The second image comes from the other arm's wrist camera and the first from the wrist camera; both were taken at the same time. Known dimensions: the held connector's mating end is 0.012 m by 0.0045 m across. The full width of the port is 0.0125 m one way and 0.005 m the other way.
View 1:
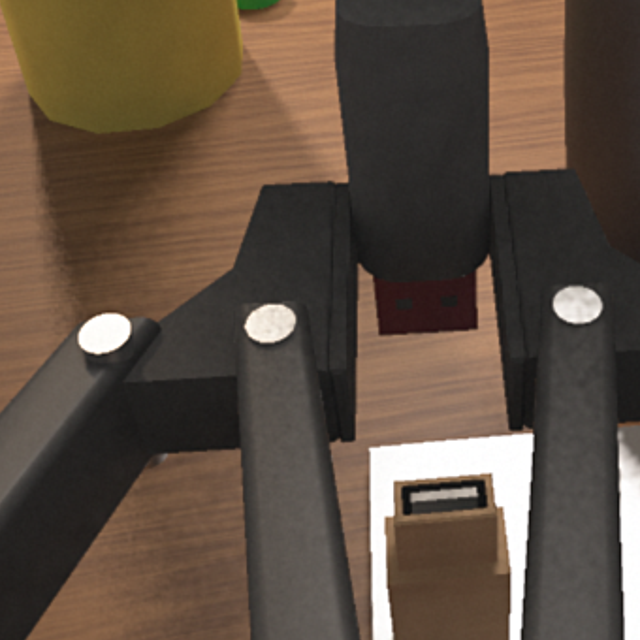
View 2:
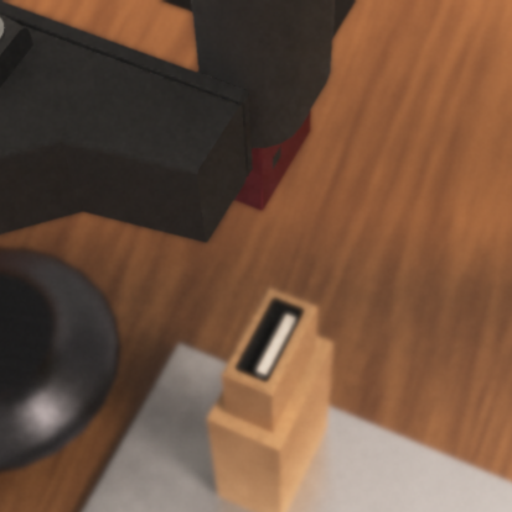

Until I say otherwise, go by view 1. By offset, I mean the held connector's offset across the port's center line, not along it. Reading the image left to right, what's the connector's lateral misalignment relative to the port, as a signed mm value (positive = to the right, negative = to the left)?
-0.9 mm
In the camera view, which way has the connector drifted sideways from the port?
To the left
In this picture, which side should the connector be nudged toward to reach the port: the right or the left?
It should be nudged toward the right.
